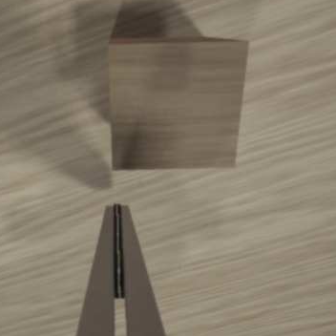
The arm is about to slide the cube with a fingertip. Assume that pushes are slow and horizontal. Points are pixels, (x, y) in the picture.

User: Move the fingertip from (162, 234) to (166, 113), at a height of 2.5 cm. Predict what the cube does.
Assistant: It slides along with almost no turn.
